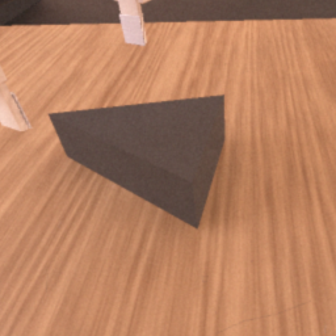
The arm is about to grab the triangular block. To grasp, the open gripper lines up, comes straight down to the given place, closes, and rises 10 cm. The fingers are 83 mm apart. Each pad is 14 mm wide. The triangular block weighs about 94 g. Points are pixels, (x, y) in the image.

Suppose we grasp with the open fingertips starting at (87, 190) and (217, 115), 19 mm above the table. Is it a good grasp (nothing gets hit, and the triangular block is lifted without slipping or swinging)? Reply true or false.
false
